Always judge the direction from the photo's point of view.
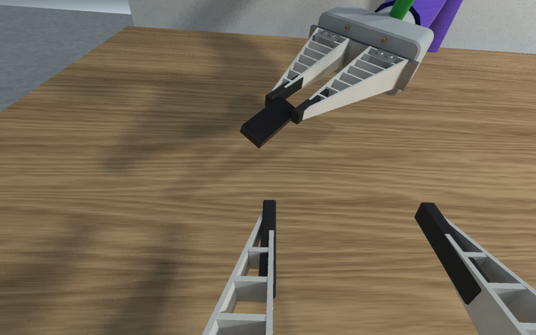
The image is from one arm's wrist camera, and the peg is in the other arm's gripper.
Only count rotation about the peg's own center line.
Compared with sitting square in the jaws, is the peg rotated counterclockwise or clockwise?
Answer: clockwise

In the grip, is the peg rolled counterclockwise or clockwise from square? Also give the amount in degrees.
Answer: clockwise, 17°
